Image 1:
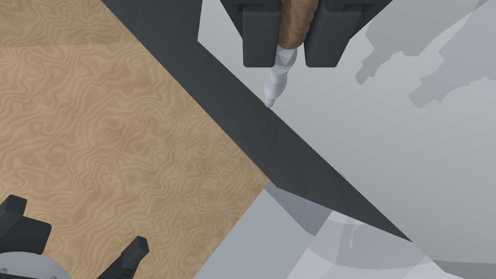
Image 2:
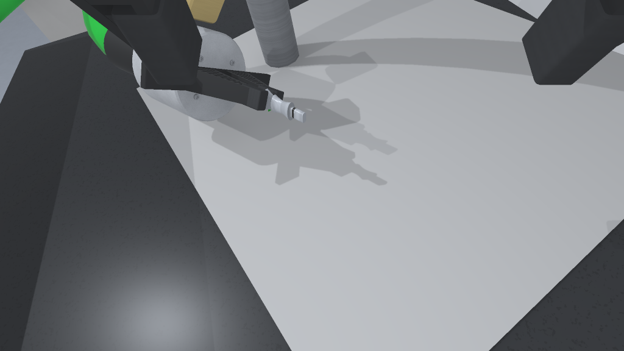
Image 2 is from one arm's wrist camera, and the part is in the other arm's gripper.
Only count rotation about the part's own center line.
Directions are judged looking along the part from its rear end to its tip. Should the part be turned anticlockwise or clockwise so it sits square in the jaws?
anticlockwise
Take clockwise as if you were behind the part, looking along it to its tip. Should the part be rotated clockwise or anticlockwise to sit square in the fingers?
anticlockwise
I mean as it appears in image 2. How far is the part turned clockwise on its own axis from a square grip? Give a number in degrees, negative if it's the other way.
-22
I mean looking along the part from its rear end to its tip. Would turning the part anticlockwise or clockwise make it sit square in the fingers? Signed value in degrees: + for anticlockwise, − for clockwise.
+22
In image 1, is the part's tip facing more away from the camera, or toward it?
away
